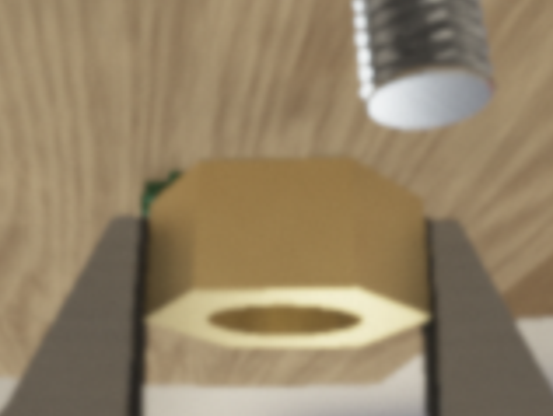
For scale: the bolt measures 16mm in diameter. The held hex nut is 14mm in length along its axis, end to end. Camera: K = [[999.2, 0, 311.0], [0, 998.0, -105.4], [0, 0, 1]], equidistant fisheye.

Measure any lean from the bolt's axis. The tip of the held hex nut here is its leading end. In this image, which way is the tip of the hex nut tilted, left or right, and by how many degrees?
Right, 2 degrees

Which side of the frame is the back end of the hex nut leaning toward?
Left

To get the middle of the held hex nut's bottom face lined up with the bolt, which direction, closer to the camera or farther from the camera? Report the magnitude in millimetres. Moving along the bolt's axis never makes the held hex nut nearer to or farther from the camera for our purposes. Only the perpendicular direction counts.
6 mm farther

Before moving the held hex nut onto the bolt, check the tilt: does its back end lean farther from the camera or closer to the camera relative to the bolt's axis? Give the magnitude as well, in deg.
0 deg
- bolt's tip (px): [430, 102]
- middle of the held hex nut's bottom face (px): [285, 200]
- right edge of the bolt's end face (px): [490, 96]
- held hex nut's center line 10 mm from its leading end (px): [285, 288]
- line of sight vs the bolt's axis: 65 deg
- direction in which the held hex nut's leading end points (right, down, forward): [-0.01, -0.79, 0.61]
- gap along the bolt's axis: 13 mm
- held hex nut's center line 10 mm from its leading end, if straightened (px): [289, 288]
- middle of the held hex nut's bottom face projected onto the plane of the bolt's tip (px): [281, 93]
